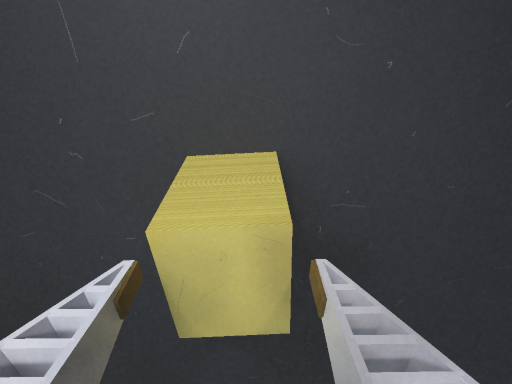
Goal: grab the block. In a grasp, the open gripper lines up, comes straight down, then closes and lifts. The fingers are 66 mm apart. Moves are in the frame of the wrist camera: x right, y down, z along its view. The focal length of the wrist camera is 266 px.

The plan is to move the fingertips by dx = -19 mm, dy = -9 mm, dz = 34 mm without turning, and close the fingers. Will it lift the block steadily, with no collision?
No.

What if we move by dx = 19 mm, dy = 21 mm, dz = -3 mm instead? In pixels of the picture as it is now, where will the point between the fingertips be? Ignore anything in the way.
(276, 327)

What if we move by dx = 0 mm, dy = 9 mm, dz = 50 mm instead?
(235, 259)

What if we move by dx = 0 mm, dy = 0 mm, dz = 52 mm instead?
(236, 242)

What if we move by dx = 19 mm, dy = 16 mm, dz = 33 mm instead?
(269, 280)
